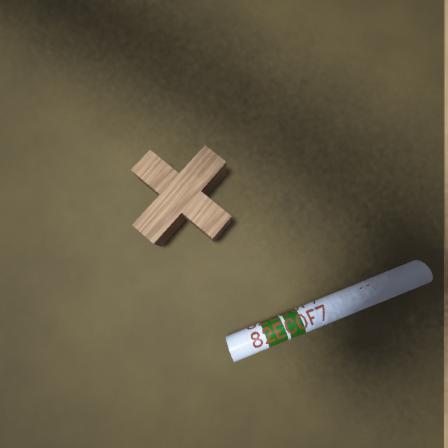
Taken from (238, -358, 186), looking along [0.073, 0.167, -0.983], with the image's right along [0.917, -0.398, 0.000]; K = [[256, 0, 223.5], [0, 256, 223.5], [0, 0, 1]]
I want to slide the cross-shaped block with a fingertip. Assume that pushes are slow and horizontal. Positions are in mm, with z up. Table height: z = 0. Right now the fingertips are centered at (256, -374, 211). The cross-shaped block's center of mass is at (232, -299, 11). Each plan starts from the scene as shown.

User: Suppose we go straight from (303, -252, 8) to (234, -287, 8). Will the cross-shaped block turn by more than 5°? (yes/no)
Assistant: yes

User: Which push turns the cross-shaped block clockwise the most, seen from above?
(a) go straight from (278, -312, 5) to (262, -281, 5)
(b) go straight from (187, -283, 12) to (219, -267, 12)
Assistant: (b)

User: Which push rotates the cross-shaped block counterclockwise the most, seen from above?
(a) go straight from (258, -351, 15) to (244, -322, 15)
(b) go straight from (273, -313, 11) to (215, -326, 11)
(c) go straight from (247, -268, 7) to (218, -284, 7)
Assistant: (c)

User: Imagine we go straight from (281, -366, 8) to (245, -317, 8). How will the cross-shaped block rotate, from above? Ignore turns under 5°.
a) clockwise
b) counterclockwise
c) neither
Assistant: c

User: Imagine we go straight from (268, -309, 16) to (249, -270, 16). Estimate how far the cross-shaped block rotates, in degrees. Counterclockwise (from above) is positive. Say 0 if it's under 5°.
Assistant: 42

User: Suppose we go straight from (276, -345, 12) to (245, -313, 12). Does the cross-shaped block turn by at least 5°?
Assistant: No
